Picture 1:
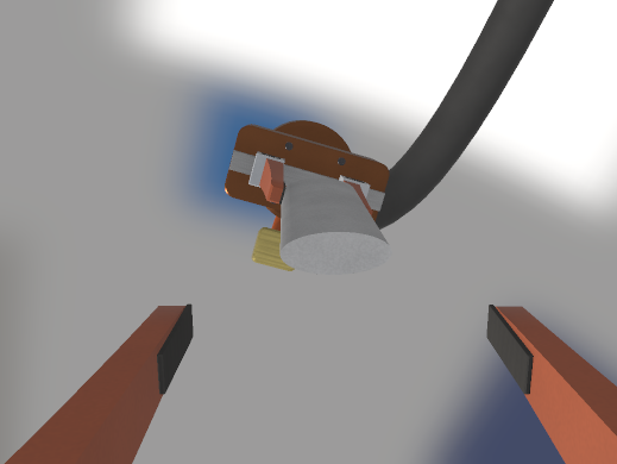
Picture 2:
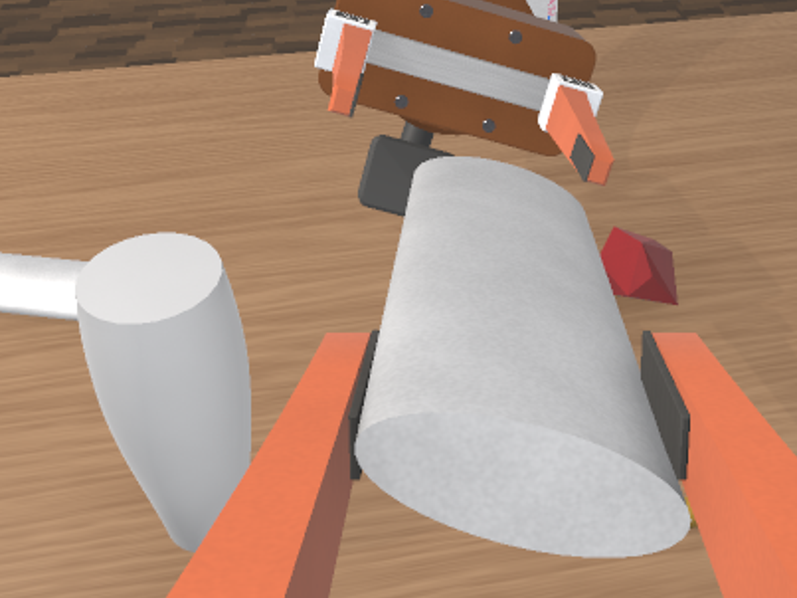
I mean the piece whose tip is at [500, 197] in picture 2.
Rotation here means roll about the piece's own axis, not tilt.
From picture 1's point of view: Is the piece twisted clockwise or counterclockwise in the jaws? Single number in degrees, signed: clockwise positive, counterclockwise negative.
-17

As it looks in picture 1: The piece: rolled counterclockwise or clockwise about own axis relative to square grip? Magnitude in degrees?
Counterclockwise, 17°

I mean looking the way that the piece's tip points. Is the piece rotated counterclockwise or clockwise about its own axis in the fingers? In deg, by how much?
Clockwise, 17°

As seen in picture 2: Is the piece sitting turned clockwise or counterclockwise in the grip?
Clockwise
